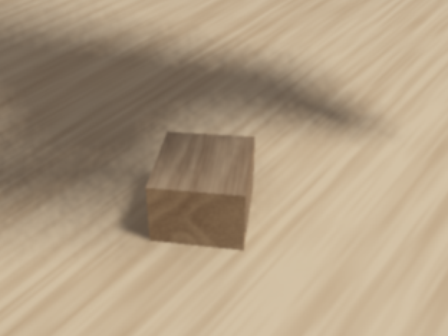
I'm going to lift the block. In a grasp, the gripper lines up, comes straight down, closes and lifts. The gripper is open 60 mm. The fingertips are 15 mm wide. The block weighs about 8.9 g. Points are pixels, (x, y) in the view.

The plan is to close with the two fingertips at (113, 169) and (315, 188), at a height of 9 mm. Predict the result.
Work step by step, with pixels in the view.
Way in: clear.
The fingers overlap it by 9 mm from their tips.
Width at the pads: 26 mm
Once gripped, the pads press on it head-on.
Weight: about 8.9 g
Center of mass: (203, 187), 5 mm horizontally from the middle of where it's gripped
The pads can hold that.
Answer: It's held firmly, and lifts cleanly.
